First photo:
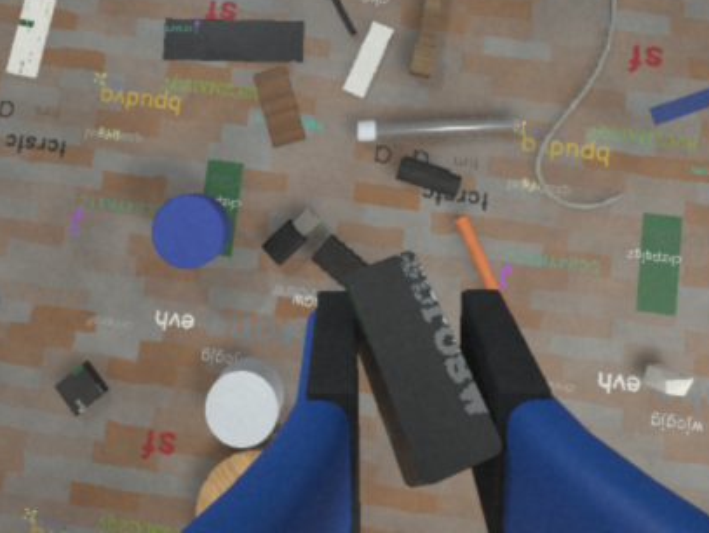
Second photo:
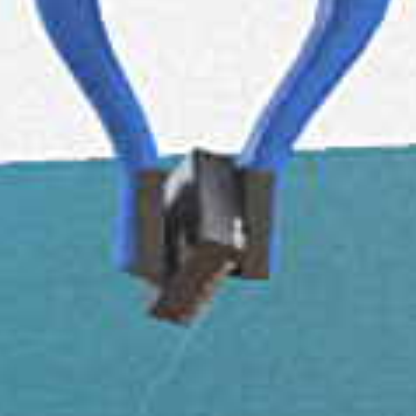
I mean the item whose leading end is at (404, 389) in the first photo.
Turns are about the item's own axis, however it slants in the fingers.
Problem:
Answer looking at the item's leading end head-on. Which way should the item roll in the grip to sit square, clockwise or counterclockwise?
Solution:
Counterclockwise
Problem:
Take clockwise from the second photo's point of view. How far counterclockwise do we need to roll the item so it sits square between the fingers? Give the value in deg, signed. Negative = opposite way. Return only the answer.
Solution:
20
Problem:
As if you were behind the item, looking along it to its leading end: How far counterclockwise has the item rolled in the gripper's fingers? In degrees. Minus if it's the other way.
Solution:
20
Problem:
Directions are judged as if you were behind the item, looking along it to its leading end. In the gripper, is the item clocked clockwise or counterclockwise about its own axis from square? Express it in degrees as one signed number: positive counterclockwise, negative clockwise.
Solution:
20
